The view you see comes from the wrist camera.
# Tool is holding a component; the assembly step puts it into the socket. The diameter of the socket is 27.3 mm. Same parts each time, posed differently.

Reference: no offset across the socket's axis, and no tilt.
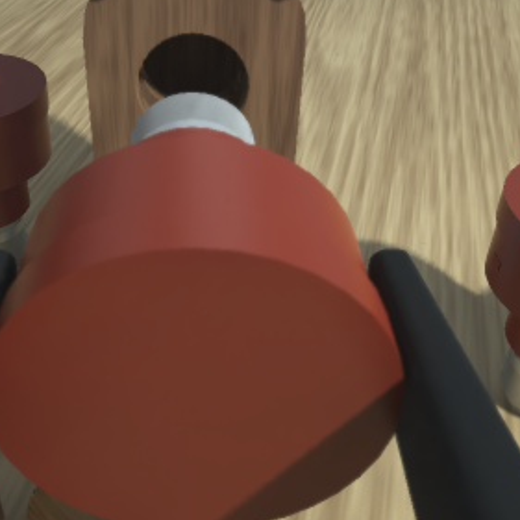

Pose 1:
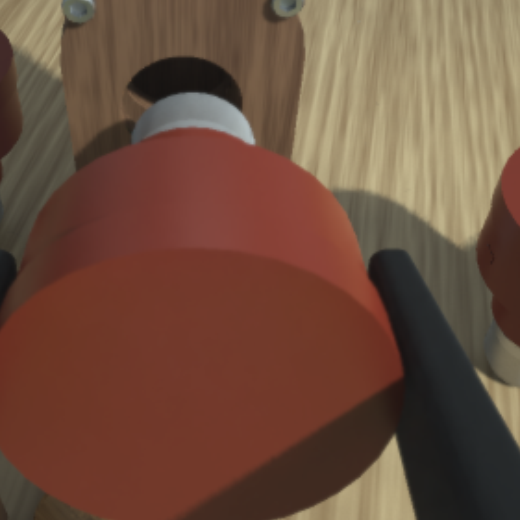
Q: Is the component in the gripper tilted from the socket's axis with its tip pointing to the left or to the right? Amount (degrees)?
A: Right, 3°
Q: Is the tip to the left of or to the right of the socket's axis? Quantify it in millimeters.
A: Right, 1.9 mm
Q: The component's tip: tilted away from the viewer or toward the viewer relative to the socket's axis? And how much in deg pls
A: Away, 11°
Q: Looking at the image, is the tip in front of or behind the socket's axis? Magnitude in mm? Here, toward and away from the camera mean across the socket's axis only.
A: Behind, 0.7 mm
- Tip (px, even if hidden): [192, 136]
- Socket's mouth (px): [181, 107]
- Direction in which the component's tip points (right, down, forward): [0.00, -0.59, 0.81]

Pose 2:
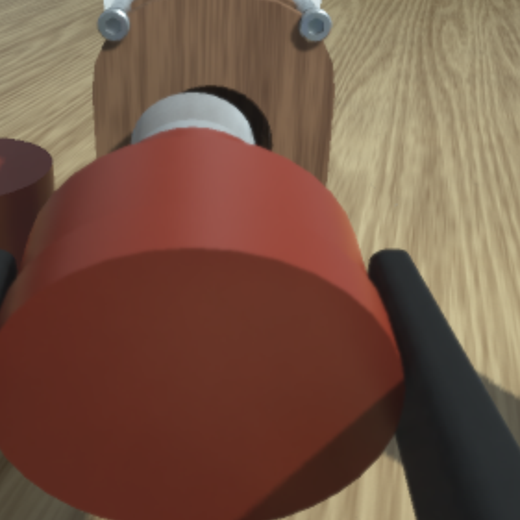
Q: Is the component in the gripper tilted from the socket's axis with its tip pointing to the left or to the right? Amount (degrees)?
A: 0°
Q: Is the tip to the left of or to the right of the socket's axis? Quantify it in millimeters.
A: Left, 4.0 mm
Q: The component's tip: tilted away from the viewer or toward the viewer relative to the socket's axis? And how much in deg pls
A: Toward, 10°
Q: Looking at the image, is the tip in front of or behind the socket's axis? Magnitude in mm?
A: In front, 3.3 mm
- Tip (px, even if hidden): [192, 136]
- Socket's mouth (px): [210, 146]
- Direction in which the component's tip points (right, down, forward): [0.00, -0.59, 0.81]

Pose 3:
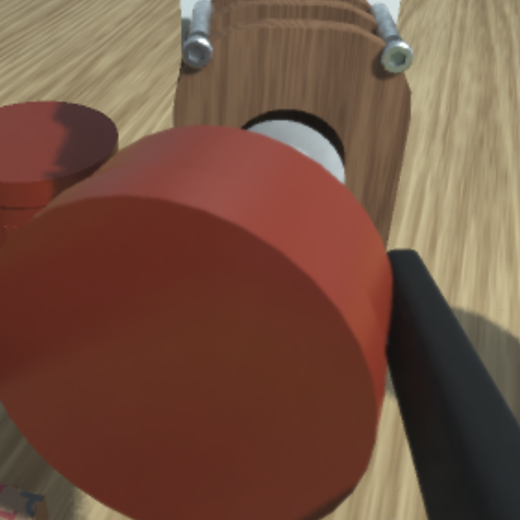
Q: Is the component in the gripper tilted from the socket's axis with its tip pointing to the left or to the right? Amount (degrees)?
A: Right, 15°
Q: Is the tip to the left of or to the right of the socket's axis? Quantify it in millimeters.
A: Right, 1.0 mm
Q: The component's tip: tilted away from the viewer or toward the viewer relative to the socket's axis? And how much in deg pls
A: Away, 8°
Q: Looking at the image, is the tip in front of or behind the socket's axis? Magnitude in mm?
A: In front, 3.2 mm
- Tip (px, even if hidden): [289, 168]
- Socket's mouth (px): [284, 163]
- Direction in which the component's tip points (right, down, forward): [0.33, -0.45, 0.83]

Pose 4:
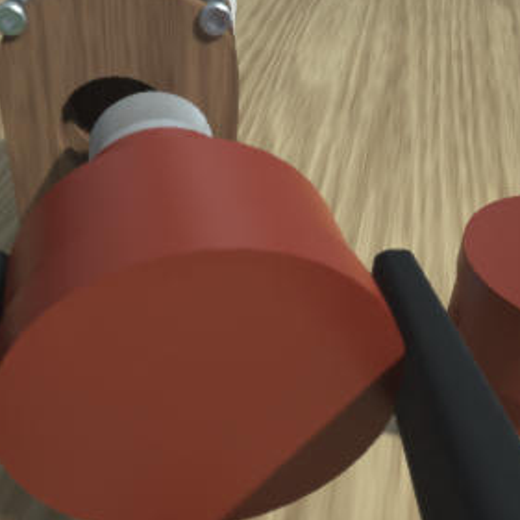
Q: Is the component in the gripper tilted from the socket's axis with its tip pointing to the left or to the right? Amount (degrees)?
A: Left, 8°
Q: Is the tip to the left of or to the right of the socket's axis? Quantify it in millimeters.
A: Right, 6.7 mm
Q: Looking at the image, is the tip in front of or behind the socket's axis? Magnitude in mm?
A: In front, 3.4 mm
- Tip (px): [148, 135]
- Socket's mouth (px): [118, 133]
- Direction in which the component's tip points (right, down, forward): [-0.14, -0.59, 0.79]

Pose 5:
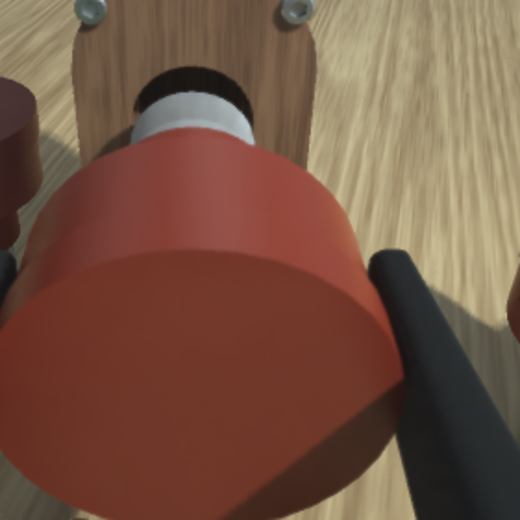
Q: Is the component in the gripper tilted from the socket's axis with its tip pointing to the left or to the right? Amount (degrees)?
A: 0°
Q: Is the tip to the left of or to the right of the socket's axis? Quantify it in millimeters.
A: Right, 0.1 mm
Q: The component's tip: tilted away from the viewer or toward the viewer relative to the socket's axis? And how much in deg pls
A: 0°
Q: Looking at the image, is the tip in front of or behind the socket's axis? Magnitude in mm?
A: Behind, 0.2 mm
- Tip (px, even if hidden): [192, 135]
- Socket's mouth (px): [191, 123]
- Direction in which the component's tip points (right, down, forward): [0.00, -0.60, 0.80]

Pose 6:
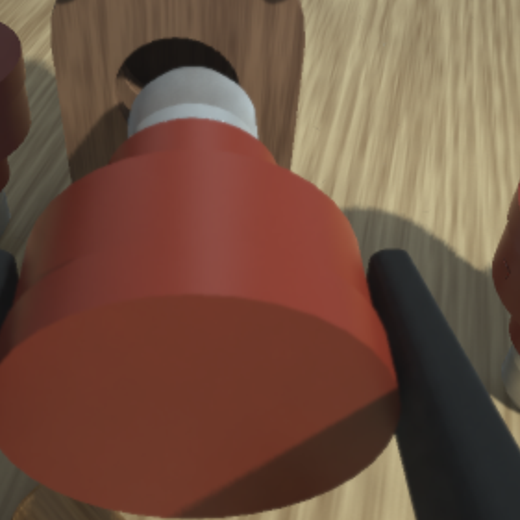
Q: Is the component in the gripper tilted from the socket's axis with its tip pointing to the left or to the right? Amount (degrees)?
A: 0°
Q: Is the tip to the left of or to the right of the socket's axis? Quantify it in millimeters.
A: Right, 3.5 mm
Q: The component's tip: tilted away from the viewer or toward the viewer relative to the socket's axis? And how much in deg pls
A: 0°
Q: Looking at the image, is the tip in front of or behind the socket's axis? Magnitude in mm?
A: Behind, 0.1 mm
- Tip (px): [192, 108]
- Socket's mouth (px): [176, 94]
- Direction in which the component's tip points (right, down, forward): [0.00, -0.70, 0.72]

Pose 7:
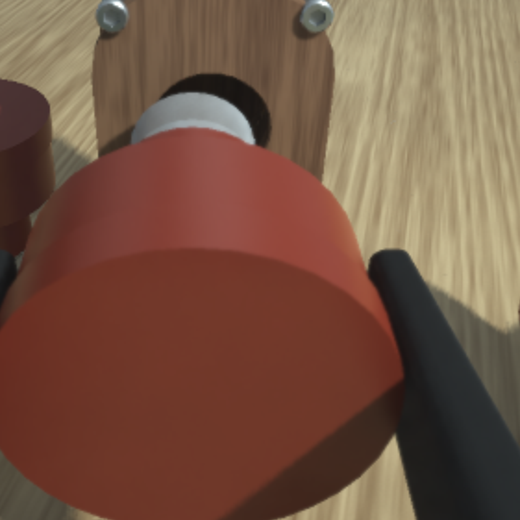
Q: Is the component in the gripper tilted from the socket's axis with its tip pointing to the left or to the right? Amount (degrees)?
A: 0°
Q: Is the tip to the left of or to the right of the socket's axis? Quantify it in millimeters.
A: Left, 4.0 mm
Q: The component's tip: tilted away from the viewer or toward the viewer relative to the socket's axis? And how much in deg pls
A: 0°
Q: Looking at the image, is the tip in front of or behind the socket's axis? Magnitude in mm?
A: In front, 1.6 mm
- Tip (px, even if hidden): [192, 136]
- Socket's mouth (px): [209, 129]
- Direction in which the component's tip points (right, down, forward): [0.00, -0.59, 0.81]
